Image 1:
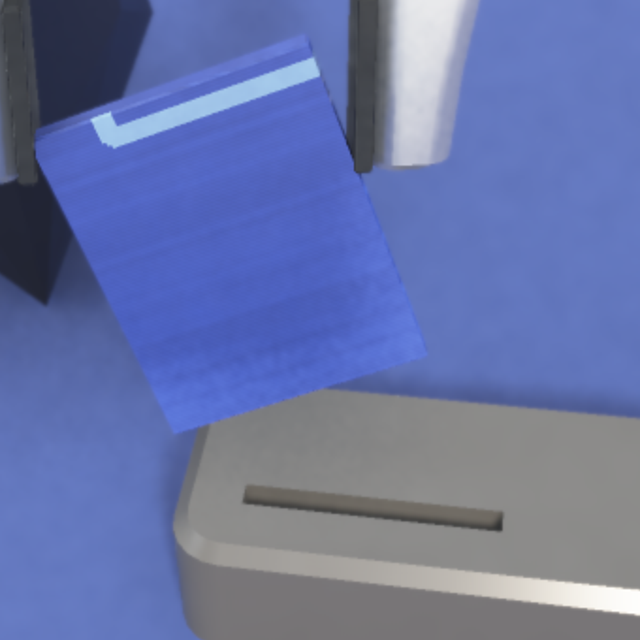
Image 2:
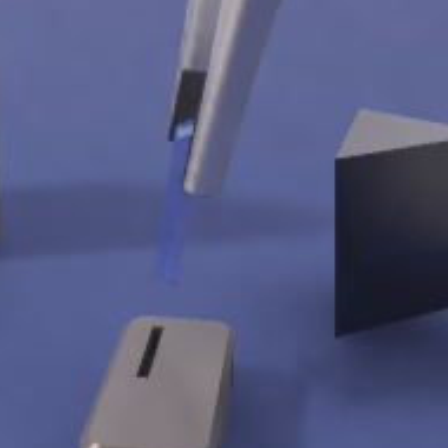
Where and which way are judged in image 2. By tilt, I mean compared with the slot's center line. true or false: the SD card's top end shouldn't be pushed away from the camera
true

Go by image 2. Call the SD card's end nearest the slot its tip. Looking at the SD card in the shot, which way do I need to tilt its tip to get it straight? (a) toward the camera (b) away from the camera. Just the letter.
b

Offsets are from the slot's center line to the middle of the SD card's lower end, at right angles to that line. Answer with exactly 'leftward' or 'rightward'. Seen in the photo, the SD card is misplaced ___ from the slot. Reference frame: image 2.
rightward

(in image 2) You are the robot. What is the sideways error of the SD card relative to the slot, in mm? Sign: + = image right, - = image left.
+2.3 mm

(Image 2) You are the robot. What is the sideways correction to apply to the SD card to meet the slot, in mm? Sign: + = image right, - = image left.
-2.3 mm

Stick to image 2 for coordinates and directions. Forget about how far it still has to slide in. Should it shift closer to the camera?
Yes

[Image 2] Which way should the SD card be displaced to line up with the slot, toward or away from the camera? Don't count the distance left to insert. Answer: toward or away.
toward

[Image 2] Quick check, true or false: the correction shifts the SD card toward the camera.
True

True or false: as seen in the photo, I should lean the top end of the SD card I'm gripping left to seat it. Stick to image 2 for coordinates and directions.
True

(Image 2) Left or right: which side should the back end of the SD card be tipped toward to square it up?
Left
